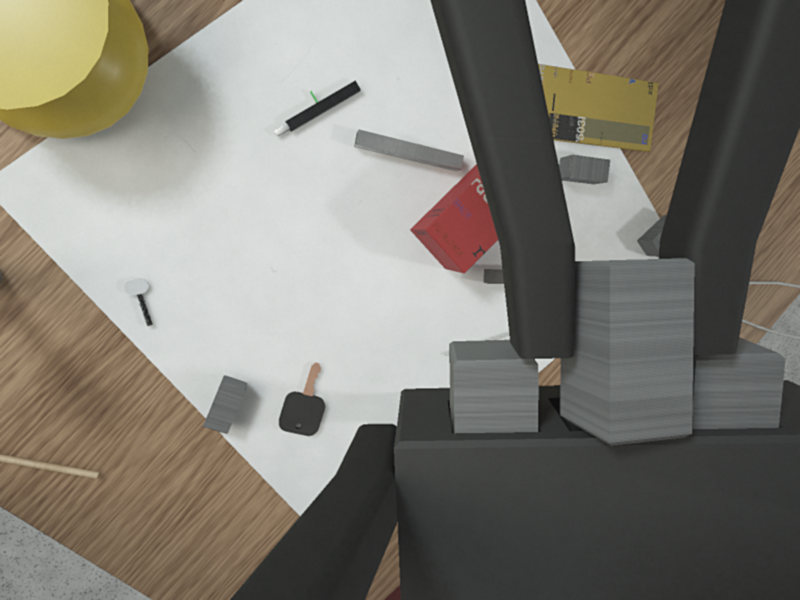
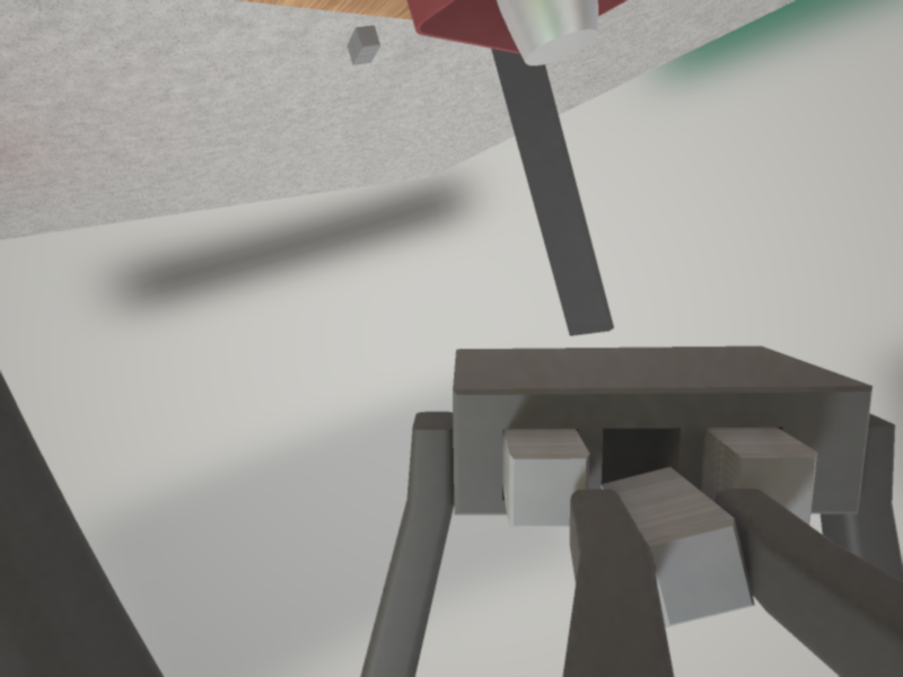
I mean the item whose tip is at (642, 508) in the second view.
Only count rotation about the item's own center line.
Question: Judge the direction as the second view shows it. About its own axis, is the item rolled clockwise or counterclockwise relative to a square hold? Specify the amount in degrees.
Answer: 14° counterclockwise
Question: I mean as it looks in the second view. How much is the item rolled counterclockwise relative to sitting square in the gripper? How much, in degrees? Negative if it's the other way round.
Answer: 14
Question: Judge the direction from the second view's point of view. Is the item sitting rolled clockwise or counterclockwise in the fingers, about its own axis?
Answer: counterclockwise
